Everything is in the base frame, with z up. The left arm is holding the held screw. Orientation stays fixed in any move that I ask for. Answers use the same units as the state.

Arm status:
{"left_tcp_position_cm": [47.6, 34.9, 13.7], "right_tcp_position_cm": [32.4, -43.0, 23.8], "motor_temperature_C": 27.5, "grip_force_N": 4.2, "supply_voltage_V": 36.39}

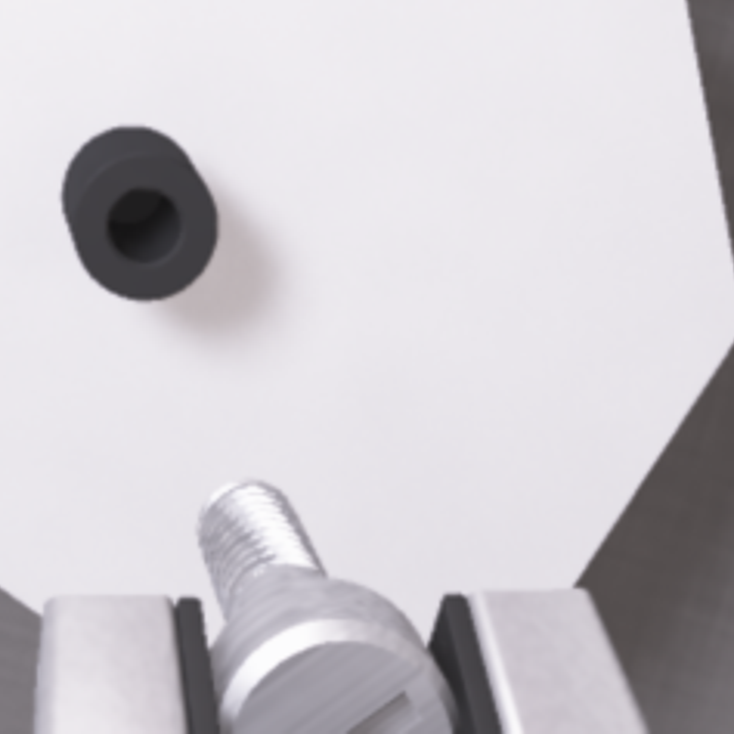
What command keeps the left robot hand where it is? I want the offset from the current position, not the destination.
[0.0, 0.0, 0.0]
